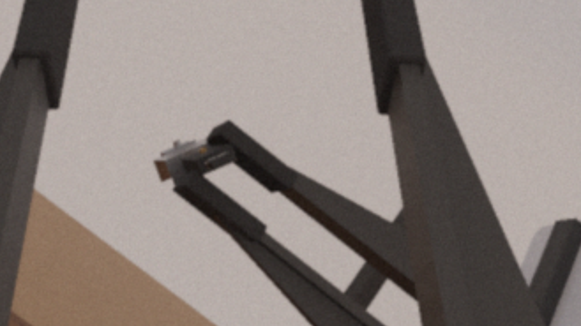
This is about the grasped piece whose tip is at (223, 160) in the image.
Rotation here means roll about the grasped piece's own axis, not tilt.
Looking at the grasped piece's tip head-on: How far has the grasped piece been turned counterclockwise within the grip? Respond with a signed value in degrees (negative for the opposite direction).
-31.2
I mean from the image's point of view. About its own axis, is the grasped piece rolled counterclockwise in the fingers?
no
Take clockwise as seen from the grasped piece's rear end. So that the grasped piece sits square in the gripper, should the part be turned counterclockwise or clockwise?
clockwise
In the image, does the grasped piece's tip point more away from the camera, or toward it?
toward
